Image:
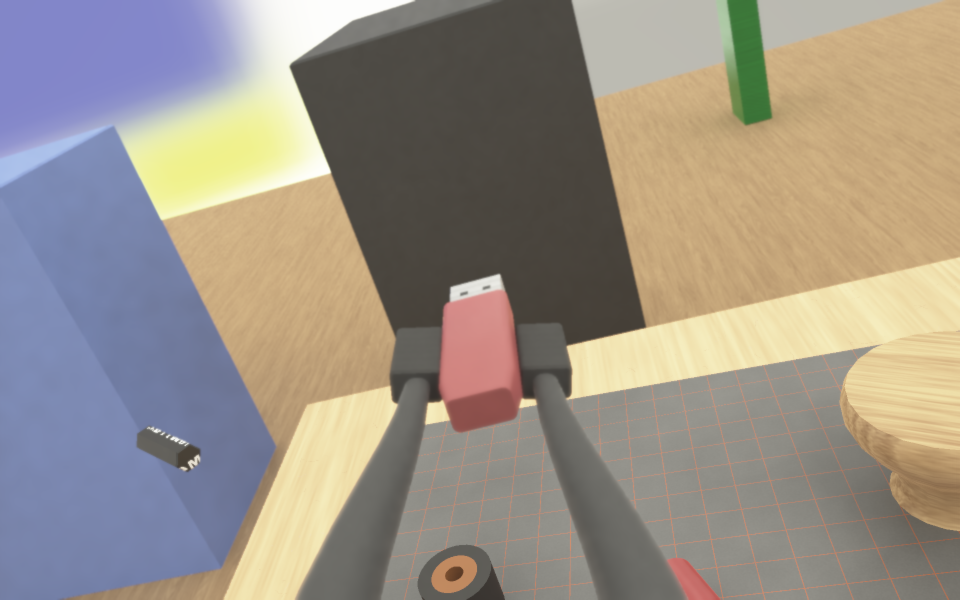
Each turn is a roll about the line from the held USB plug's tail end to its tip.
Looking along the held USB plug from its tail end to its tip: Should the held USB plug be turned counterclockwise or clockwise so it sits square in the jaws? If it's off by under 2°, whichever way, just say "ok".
clockwise
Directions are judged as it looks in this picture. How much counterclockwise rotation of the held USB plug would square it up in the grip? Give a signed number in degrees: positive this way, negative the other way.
-14
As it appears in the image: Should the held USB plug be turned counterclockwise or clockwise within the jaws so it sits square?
clockwise
